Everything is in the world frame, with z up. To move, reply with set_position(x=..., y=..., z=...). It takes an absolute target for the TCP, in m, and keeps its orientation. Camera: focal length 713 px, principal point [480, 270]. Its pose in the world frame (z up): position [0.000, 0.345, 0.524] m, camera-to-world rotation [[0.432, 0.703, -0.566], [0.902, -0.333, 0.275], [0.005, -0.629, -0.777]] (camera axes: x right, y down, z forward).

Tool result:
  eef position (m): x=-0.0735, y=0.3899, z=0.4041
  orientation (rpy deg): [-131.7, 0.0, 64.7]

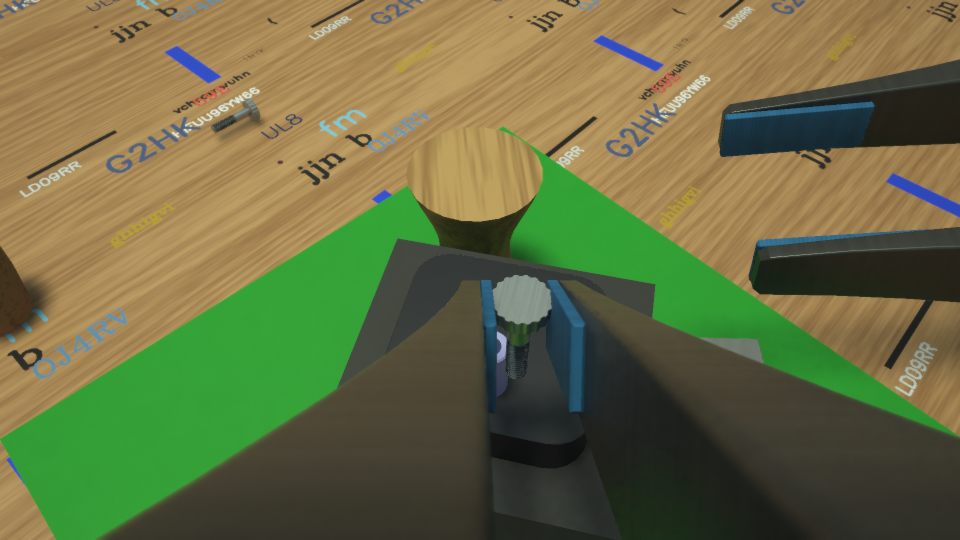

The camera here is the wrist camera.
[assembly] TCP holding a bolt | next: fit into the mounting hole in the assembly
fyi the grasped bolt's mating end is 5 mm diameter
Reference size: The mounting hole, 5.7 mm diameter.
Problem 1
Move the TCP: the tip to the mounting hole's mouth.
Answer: set_position(x=-0.0869, y=0.3902, z=0.3949)
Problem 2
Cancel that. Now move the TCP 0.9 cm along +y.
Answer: set_position(x=-0.0735, y=0.3989, z=0.4041)
